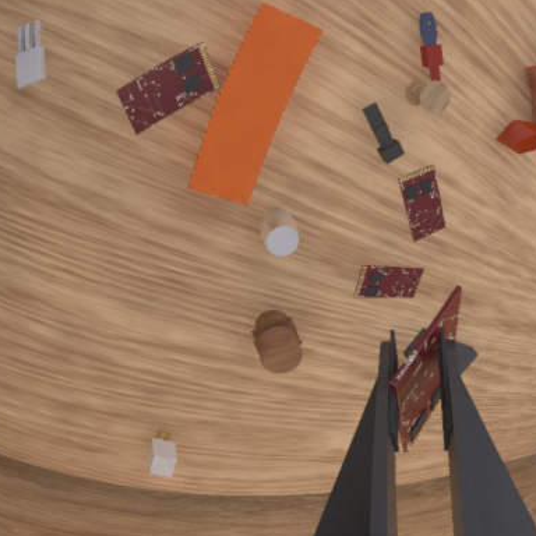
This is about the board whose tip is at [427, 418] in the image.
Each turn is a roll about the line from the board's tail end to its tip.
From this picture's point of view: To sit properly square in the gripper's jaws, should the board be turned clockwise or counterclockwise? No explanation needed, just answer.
Counterclockwise
